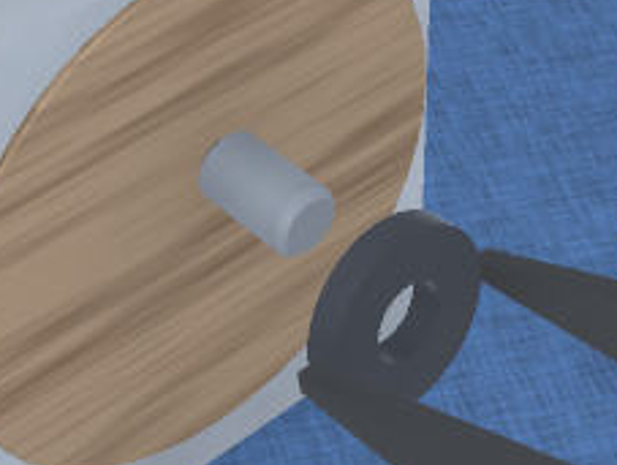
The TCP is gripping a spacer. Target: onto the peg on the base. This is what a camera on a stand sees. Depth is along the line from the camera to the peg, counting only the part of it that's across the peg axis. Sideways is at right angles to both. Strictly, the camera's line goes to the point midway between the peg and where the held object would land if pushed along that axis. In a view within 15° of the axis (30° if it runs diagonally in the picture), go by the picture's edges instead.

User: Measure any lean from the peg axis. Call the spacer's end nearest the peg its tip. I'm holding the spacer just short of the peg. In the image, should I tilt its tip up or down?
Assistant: Up
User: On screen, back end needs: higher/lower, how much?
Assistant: Lower, 5.1°
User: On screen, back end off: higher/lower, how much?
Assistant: Higher, 5.1°
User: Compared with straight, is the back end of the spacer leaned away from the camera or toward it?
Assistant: Toward the camera
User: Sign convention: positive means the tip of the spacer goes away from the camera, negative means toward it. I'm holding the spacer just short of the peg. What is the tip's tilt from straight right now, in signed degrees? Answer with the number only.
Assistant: 4.3
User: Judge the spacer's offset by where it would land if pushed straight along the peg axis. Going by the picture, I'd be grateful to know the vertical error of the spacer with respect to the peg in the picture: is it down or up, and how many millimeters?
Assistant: Down, 4 mm
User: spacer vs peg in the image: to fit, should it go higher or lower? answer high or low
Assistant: high
